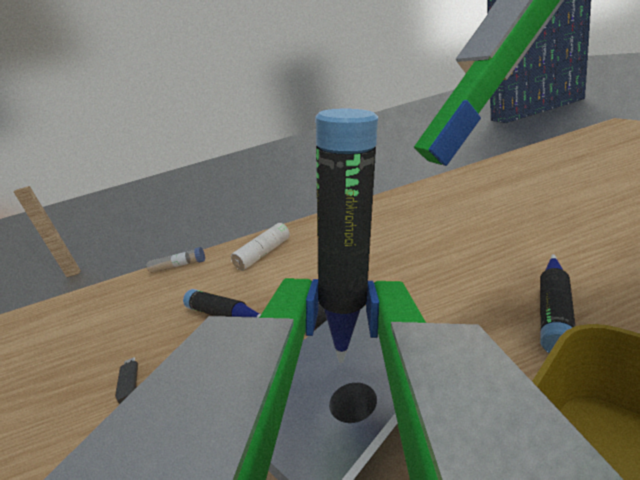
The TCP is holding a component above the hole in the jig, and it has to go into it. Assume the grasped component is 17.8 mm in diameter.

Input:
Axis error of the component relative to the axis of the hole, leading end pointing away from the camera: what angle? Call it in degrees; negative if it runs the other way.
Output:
4

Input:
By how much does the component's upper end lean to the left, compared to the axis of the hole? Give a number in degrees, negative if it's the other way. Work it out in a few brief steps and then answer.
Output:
Leading end at [341, 361]
50 mm back along its center line: [343, 253]
If it were straight, that would be at [310, 255]
The difference has a component of 31.5 px to the right
At about 2.91 px/mm, that's 31.5 / 2.91 = 10.8 mm
Its upper end leans asin(10.8 / 50) = 12° that way, so its leading end points to the left
Answer: -12

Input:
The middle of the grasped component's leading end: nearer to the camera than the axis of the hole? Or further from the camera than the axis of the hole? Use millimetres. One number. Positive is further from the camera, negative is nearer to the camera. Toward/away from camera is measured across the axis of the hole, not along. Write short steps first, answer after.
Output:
Leading end at [341, 361], hole at [352, 401]
Gap along the axis ≈ 9.6 mm
Pushed straight in, it lands at [345, 378]
Its miss has a component of 24.2 px further from the camera
Scale that way ≈ 1.96 px/mm
Offset = 24.2 / 1.96 = 12.3 mm
Answer: 12.3
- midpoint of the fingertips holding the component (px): [342, 295]
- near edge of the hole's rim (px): [358, 421]
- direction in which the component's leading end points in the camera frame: [0.00, 0.88, 0.47]
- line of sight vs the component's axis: 45 deg
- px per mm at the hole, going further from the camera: 2.1
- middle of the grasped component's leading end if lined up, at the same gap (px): [347, 384]
